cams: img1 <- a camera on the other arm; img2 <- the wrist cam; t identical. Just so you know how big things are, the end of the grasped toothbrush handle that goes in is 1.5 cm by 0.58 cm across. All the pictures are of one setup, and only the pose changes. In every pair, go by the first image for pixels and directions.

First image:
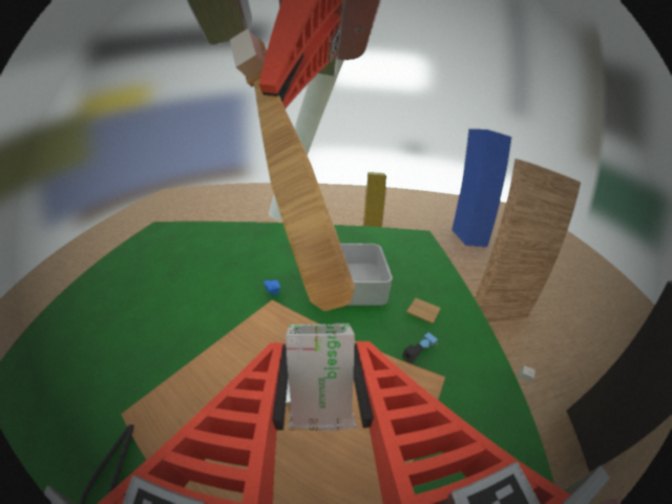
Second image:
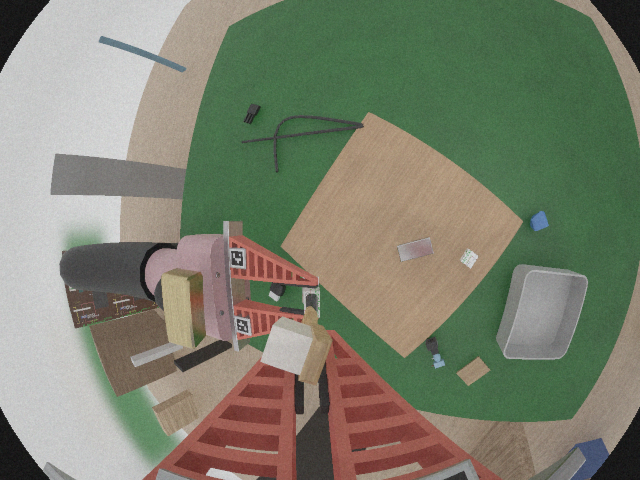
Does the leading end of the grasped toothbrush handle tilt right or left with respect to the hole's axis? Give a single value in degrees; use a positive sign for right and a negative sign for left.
19

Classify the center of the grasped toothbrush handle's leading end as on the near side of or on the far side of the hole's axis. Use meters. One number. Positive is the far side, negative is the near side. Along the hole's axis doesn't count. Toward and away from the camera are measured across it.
-0.0029

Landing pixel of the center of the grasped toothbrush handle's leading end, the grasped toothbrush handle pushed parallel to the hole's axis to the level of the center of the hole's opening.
(336, 332)

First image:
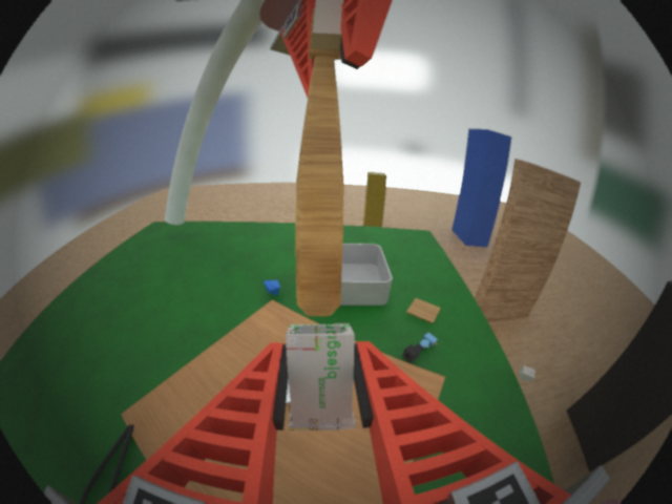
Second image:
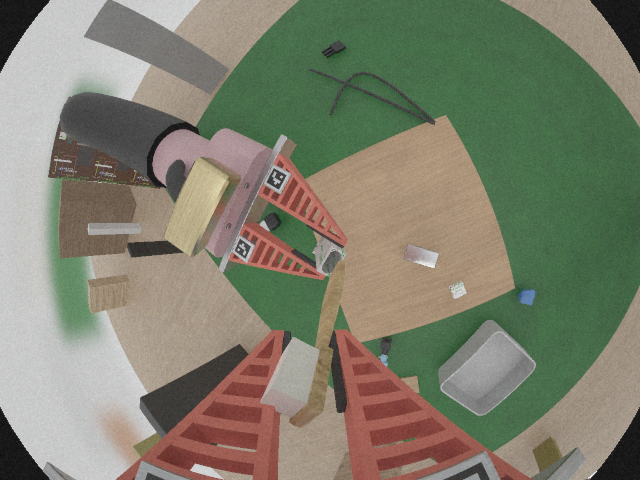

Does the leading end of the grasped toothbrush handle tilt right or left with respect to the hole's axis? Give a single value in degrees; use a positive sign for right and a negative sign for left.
0

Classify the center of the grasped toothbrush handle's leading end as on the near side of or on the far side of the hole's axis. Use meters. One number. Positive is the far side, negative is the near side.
0.0049

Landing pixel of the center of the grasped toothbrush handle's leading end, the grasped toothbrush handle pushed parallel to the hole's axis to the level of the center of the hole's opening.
(319, 325)

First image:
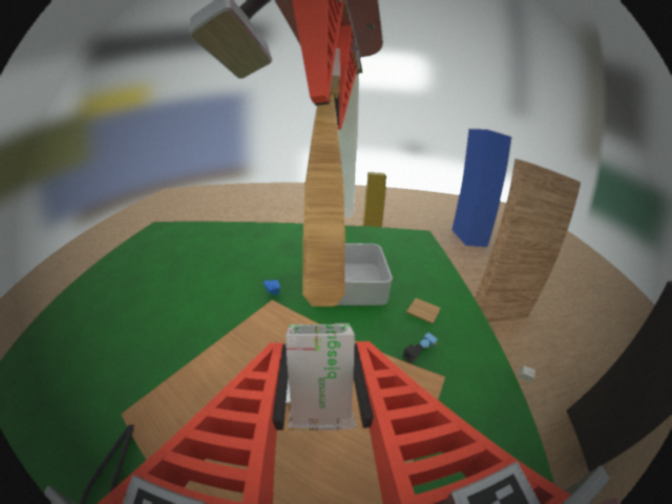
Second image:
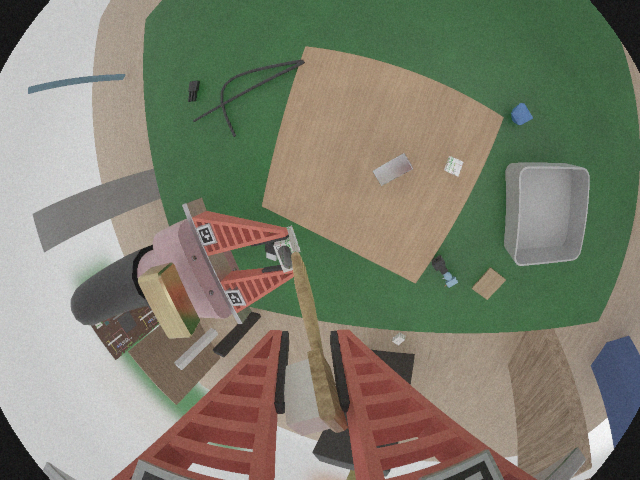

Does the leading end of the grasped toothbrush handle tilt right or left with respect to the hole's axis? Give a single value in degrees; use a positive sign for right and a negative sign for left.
0

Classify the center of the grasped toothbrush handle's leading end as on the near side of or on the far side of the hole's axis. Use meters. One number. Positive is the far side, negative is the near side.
0.0078

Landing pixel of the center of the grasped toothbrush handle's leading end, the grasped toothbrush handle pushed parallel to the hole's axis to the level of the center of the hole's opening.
(324, 322)

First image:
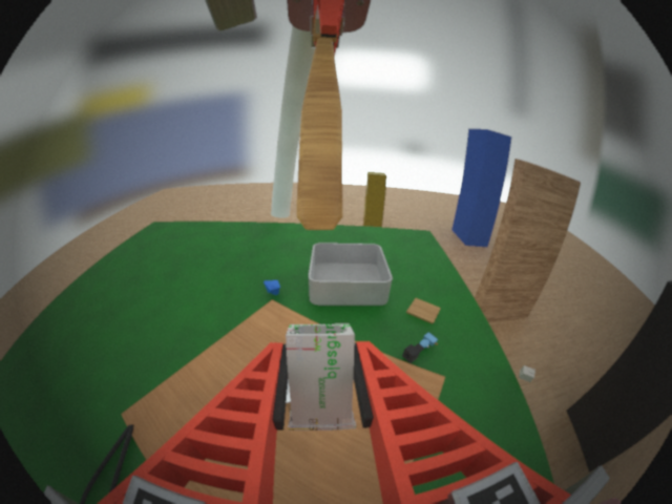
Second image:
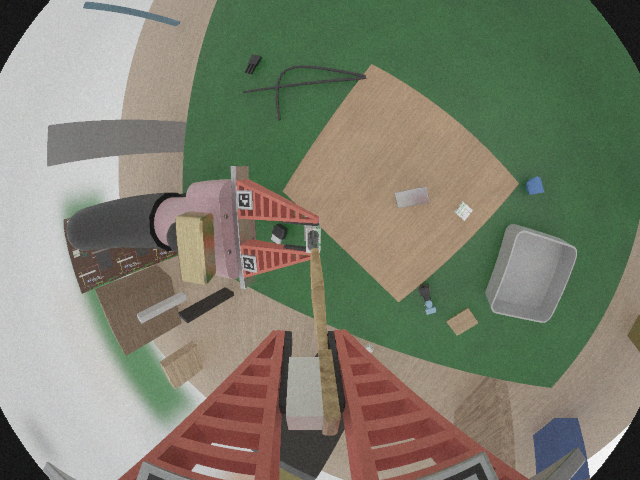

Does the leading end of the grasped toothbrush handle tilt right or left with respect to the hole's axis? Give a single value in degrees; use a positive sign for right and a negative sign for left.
0

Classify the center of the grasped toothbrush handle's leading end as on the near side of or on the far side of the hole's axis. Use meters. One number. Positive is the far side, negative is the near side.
0.0000

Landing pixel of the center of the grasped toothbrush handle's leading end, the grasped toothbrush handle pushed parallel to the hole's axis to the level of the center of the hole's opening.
(319, 329)
